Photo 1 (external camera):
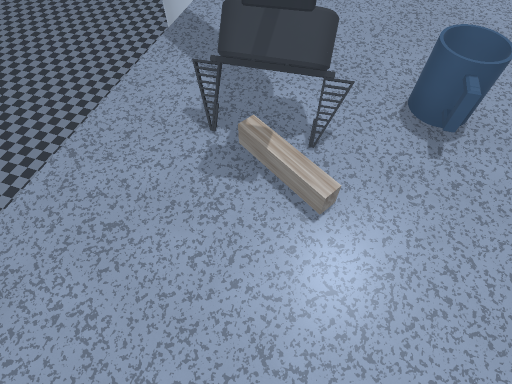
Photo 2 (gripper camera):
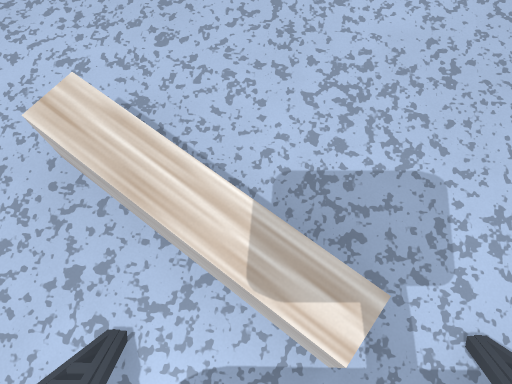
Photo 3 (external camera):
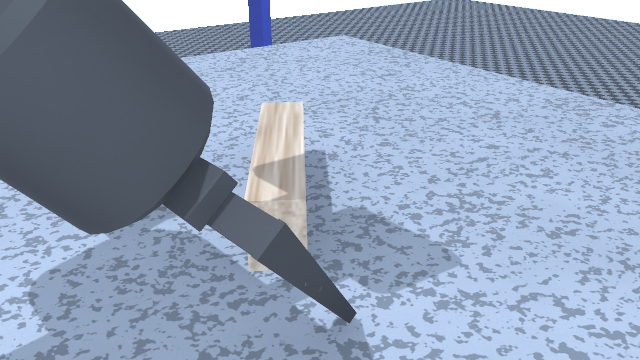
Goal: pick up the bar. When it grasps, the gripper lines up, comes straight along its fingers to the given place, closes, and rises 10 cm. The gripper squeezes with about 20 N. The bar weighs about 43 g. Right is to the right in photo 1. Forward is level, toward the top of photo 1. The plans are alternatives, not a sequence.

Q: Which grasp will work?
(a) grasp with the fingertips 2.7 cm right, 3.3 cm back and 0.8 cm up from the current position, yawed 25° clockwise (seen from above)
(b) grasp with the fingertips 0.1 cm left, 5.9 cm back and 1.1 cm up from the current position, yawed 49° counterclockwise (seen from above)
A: (b)

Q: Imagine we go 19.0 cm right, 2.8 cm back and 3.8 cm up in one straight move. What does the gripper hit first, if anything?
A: The bar

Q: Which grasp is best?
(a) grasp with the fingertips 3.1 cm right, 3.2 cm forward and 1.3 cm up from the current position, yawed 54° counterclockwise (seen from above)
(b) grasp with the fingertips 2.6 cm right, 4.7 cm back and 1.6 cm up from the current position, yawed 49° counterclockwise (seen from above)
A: (b)

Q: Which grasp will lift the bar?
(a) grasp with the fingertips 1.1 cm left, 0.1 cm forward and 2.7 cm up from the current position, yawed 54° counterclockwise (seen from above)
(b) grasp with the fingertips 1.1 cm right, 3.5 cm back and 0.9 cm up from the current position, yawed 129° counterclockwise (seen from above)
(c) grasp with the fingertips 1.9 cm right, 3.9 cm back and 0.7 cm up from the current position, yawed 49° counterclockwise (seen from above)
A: (c)

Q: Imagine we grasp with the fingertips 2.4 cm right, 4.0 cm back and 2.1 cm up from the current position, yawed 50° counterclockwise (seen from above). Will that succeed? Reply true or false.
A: true

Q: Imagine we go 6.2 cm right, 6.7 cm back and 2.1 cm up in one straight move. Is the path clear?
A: No.

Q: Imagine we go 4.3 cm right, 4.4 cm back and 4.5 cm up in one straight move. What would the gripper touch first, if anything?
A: Nothing

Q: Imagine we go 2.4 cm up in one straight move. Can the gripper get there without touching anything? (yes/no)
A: yes

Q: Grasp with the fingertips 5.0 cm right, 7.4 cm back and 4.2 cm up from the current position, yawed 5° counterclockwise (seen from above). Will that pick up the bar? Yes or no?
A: No

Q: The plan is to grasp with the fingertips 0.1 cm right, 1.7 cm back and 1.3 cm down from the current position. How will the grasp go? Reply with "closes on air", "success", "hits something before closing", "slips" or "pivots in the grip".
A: hits something before closing

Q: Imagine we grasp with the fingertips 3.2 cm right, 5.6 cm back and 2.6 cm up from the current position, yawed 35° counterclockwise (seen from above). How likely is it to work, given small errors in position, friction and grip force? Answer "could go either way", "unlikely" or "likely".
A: could go either way

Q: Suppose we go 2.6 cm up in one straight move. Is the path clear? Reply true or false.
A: true
